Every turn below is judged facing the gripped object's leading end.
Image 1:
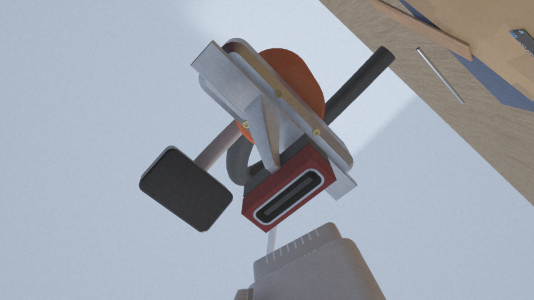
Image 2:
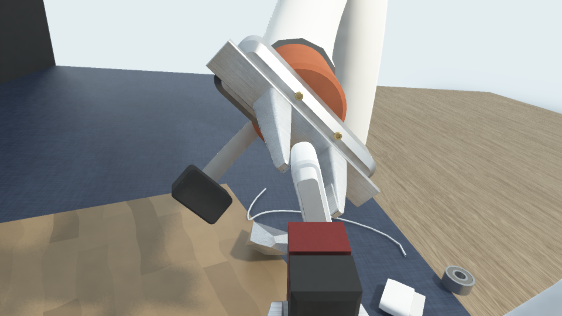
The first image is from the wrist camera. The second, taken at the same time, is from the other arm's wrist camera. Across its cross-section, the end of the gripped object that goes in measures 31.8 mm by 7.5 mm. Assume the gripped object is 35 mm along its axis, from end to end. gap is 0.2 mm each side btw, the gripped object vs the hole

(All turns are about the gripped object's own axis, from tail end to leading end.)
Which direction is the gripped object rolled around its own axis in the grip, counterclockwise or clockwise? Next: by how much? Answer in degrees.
clockwise, 30 degrees
